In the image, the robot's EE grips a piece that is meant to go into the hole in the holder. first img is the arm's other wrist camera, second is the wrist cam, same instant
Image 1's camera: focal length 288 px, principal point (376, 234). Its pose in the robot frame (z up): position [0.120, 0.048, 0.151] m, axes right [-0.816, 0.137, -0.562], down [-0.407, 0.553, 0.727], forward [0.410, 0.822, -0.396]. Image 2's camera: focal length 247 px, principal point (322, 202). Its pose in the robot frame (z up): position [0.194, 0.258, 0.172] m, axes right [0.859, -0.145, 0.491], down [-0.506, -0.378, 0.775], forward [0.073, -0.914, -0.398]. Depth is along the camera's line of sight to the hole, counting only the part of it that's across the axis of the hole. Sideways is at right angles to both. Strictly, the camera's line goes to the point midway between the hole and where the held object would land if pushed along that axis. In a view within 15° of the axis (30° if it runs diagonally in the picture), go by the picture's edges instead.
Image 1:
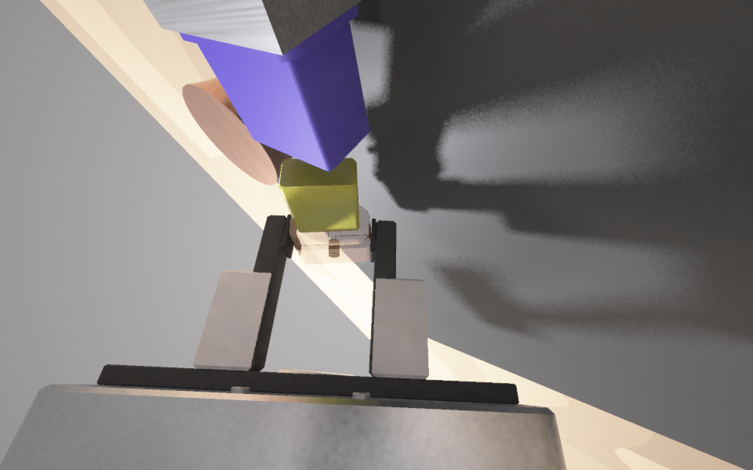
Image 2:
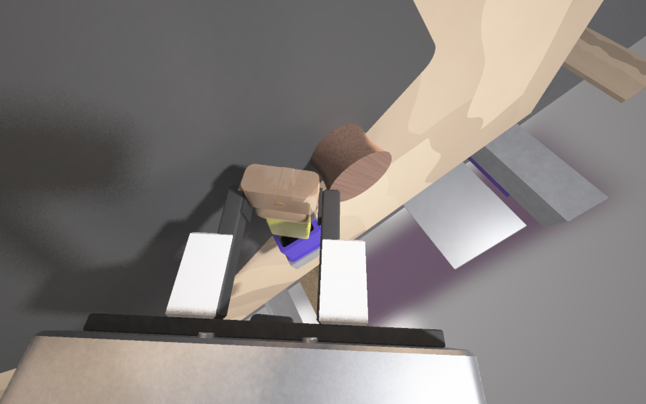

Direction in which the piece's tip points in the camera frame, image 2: [-0.03, 0.47, 0.88]
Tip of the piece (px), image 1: (318, 171)
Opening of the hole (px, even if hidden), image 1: (309, 134)
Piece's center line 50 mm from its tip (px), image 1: (334, 242)
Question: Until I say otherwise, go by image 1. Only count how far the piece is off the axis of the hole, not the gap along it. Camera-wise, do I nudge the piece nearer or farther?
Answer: farther
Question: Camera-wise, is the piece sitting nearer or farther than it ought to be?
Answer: nearer
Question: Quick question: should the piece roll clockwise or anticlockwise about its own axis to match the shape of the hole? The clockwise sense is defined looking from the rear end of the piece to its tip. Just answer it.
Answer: Anticlockwise
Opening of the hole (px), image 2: (295, 231)
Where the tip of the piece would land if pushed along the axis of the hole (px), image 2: (296, 233)
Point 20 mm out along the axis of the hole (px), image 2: (287, 222)
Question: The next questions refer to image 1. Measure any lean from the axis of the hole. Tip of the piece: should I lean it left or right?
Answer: Left.
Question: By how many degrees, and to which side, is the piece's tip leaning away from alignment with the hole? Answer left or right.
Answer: 6 degrees, right
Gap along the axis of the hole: 12.2 mm
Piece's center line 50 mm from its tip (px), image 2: (282, 189)
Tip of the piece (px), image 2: (291, 228)
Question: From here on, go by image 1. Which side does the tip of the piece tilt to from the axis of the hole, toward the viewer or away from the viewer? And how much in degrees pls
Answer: Toward, 9°
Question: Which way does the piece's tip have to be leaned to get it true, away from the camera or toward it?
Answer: Away
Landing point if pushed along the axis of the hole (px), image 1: (304, 139)
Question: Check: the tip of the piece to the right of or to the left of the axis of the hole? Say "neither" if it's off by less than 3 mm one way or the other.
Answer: neither
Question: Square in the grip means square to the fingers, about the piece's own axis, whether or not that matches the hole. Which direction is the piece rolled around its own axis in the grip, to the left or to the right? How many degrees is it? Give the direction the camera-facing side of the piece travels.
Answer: Right, 6°
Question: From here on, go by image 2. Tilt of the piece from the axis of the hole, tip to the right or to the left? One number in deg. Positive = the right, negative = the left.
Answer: -10
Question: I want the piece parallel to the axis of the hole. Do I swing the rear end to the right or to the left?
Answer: Left
